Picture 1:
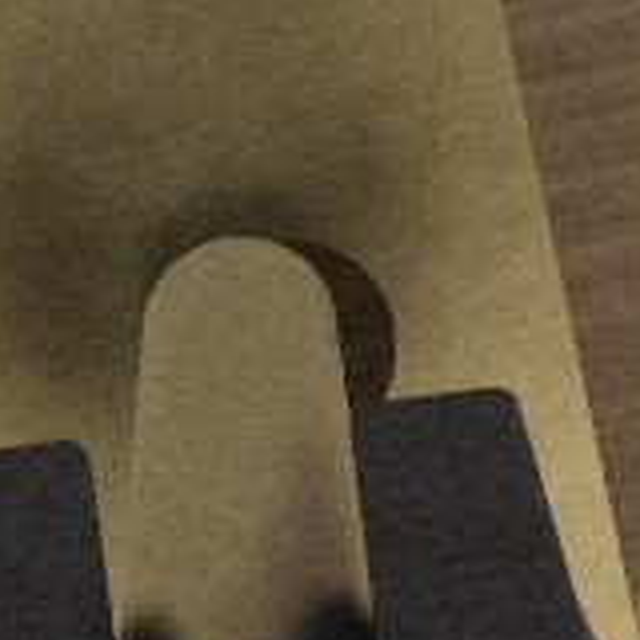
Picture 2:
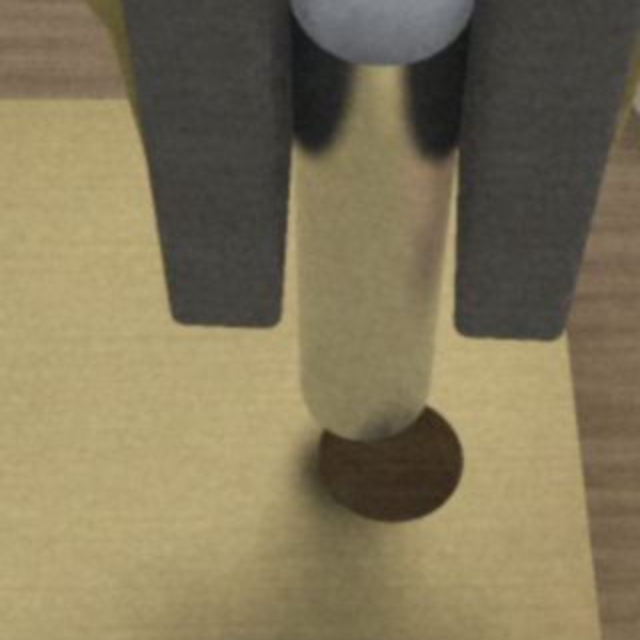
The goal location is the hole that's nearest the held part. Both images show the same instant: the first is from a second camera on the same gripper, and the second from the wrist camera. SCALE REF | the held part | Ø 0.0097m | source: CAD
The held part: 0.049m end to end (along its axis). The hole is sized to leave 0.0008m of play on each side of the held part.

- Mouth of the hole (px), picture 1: (289, 347)
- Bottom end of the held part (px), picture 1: (240, 331)
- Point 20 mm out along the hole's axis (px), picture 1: (311, 447)
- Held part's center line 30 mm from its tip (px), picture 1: (246, 597)
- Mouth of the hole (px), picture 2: (390, 457)
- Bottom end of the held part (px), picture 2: (365, 380)
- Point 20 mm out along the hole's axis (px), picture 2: (411, 312)
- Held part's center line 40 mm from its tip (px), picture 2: (378, 80)
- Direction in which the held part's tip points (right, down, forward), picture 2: [-0.02, 0.37, 0.93]
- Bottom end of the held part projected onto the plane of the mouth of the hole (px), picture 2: (359, 426)
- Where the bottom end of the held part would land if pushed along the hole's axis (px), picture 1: (236, 303)
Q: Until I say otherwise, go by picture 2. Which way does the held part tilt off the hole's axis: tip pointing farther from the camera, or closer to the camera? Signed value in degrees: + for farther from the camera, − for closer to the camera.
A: +7
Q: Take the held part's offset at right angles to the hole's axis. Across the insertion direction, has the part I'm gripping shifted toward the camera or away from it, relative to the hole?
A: It has shifted away from the camera.
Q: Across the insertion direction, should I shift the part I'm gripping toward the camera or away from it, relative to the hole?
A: I should shift it toward the camera.
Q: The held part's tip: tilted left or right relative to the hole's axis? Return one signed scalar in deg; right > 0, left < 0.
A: +2
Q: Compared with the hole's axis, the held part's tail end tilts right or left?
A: Left
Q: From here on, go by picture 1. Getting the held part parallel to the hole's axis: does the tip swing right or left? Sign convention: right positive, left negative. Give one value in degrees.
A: -1
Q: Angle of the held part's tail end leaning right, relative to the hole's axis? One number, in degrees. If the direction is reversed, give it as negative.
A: -1
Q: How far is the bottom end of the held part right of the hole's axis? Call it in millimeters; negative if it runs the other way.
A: -2.8
